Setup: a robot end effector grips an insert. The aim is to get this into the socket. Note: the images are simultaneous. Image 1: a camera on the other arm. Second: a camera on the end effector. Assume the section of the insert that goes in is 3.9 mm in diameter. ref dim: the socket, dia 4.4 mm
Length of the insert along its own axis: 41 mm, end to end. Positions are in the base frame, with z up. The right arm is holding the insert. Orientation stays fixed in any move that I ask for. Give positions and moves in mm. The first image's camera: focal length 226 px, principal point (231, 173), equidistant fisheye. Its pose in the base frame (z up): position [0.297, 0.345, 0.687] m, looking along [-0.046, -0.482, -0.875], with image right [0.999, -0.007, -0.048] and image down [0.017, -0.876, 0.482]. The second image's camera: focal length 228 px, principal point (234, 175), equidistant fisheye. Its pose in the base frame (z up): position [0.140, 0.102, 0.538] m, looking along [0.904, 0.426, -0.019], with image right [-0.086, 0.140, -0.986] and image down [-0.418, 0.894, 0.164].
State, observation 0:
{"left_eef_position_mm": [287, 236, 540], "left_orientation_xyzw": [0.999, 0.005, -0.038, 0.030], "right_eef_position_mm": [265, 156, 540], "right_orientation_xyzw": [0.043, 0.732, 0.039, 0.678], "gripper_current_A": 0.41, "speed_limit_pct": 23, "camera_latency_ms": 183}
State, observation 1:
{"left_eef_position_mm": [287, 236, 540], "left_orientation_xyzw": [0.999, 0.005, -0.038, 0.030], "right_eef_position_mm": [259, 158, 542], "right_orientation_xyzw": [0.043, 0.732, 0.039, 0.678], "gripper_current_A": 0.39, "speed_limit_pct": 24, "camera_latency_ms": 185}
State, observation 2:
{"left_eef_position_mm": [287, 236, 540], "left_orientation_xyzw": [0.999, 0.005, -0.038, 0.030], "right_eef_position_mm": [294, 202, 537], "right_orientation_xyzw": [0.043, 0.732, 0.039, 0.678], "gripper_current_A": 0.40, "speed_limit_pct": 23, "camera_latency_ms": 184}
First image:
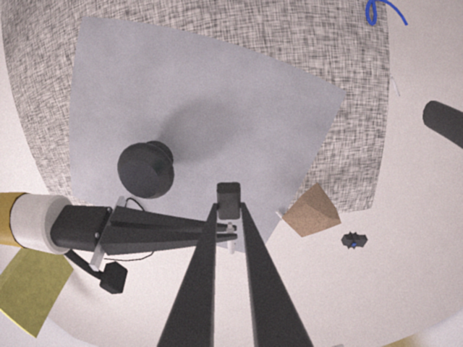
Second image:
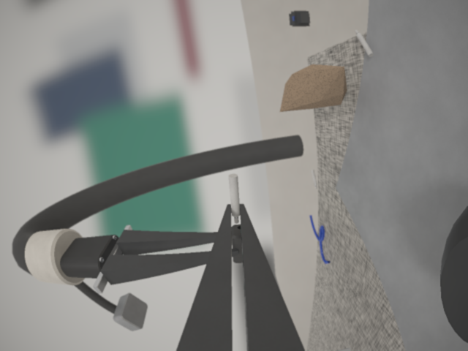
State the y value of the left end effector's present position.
236
